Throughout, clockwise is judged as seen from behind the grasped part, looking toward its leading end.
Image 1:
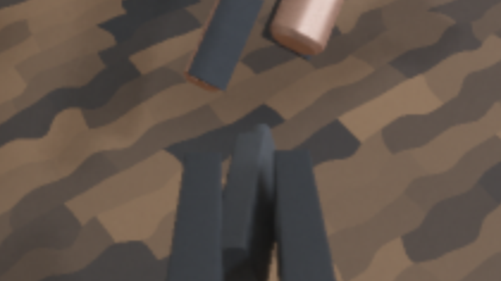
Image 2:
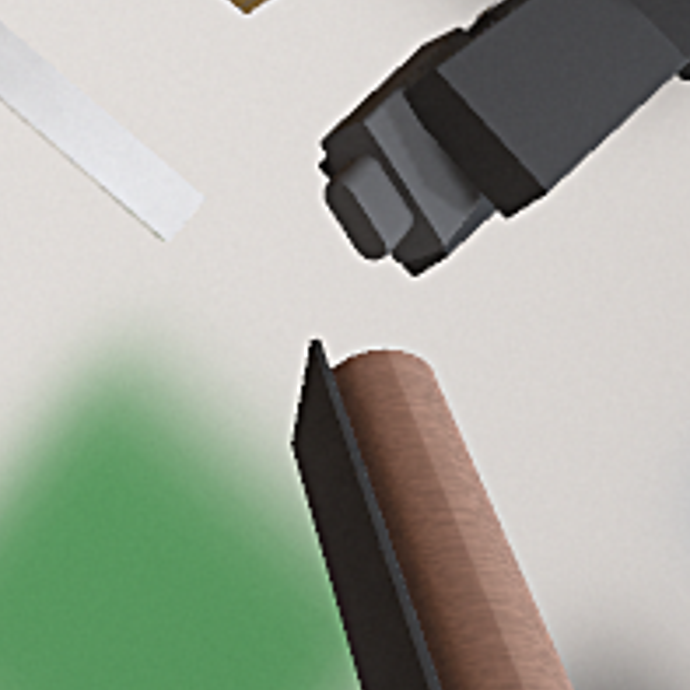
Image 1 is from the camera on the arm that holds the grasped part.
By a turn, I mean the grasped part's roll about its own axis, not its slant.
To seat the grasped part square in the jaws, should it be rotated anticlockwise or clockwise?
Clockwise
